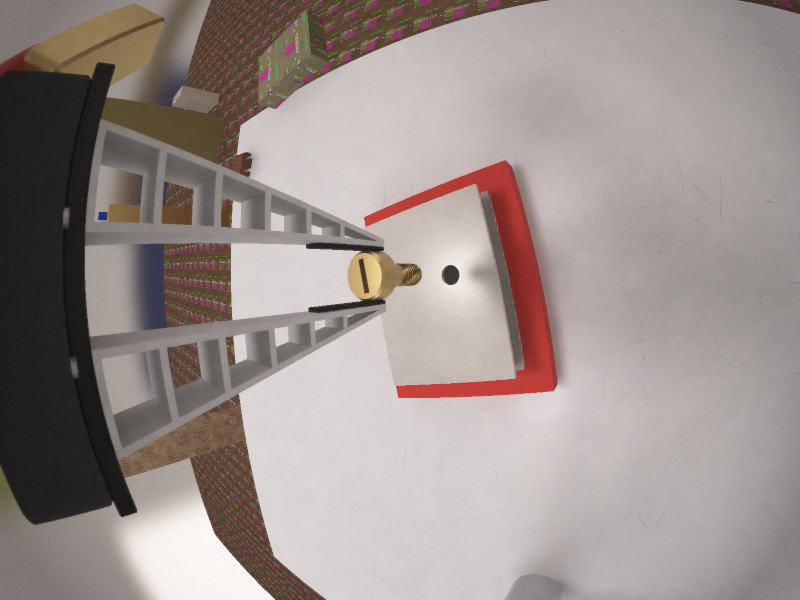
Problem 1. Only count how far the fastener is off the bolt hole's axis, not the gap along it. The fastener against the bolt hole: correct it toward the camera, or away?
toward the camera
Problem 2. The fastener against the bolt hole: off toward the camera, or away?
away
